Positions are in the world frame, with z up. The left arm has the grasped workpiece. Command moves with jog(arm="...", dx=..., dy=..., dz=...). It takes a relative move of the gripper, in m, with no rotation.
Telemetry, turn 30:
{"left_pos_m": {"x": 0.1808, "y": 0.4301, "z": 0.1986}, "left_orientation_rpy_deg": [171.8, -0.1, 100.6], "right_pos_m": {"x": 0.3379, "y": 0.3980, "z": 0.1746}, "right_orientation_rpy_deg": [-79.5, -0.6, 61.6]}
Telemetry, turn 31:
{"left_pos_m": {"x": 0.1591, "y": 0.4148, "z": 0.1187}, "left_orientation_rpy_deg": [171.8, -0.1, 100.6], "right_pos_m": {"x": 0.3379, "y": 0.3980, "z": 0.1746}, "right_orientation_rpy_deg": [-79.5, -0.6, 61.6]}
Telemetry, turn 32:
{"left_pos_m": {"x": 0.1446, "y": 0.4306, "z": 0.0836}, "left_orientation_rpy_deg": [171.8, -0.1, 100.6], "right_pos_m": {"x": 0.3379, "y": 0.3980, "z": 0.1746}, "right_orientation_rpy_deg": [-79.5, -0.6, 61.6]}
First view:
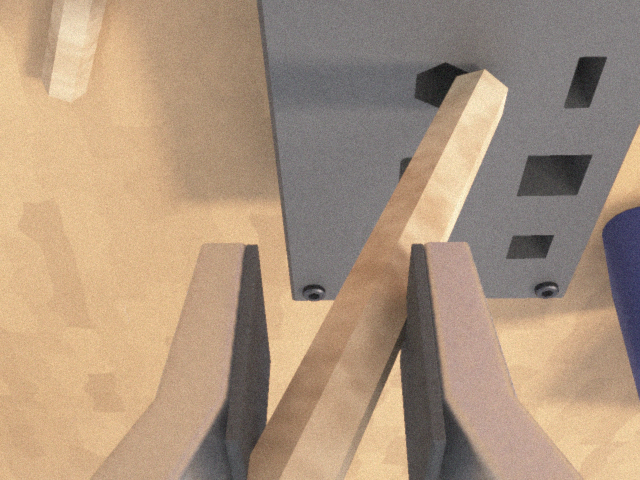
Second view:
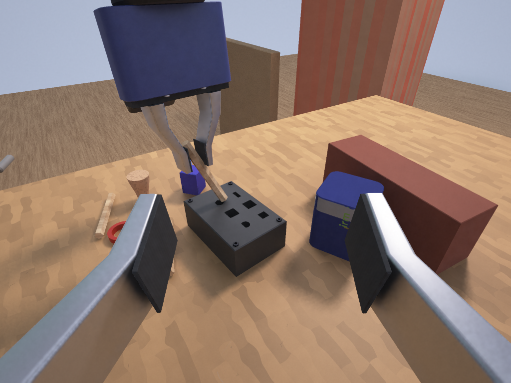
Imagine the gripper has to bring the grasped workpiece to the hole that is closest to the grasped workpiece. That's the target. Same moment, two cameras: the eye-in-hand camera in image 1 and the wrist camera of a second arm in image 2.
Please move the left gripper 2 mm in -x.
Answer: jog(arm="left", dx=-0.0020, dy=0.0000, dz=0.0000)

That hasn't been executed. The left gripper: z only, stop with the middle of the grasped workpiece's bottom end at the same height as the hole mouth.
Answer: jog(arm="left", dx=0.0000, dy=0.0000, dz=-0.0020)

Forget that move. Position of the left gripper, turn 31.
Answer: {"x": 0.1591, "y": 0.4148, "z": 0.1187}
